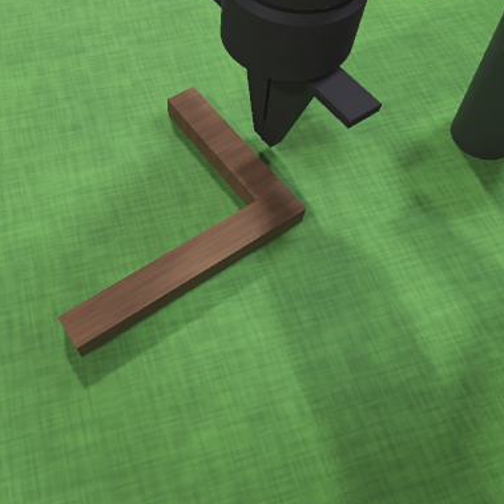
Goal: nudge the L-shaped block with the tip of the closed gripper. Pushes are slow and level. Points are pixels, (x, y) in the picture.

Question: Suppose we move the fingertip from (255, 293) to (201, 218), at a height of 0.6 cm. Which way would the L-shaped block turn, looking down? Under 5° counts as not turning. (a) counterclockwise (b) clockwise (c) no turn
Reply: c

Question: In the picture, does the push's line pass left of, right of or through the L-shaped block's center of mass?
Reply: Through it

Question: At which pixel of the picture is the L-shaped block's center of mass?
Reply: (202, 216)
